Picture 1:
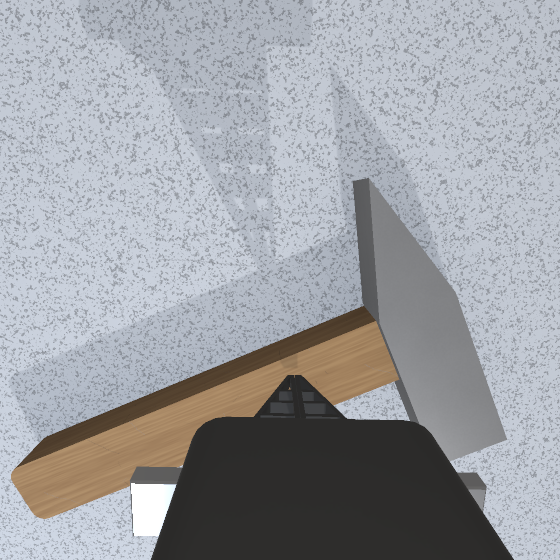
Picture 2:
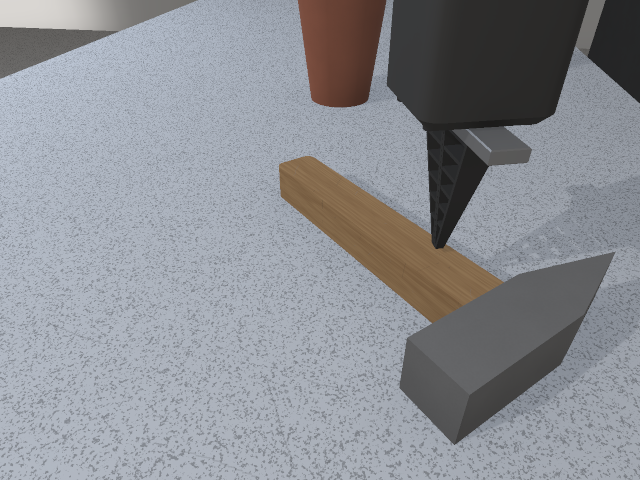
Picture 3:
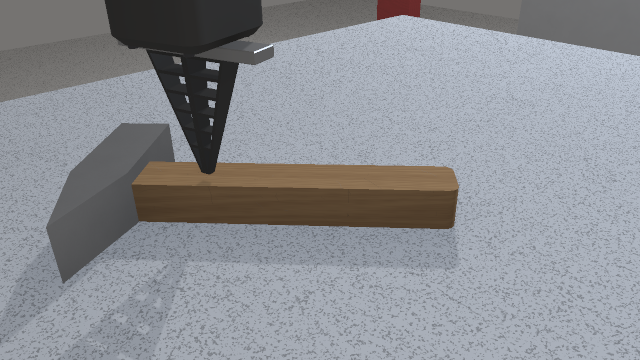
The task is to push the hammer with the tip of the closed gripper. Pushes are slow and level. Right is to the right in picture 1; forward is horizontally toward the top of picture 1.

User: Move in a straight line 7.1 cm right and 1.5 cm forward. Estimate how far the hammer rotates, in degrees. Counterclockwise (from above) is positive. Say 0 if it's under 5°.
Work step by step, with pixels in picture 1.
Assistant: The push goes from (294, 379) to (468, 344).
In picture 1, it goes mostly right.
The center of mass is at (400, 345). Projected to the push's height, it's at (409, 355).
The push's line passes through the center of mass.
Pushing right, through the center of mass, slides it with almost no turn.
Answer: 0

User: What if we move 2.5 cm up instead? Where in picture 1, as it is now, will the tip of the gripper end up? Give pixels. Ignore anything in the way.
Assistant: (297, 410)
